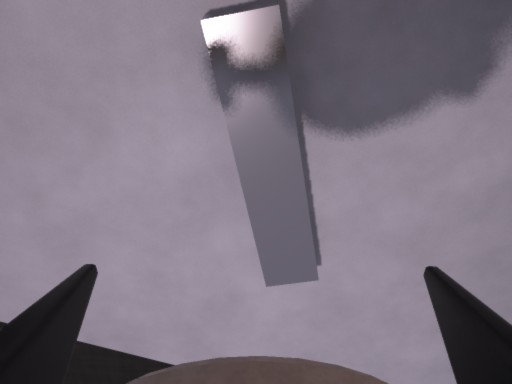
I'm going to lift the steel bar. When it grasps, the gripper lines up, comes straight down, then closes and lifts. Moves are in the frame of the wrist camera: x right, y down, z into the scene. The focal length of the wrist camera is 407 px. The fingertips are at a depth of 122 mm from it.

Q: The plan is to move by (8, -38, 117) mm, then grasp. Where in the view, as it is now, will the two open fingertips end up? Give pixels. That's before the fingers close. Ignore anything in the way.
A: (188, 166) and (355, 166)

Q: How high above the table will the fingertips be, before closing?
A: 6 mm

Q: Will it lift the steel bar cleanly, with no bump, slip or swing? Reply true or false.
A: true
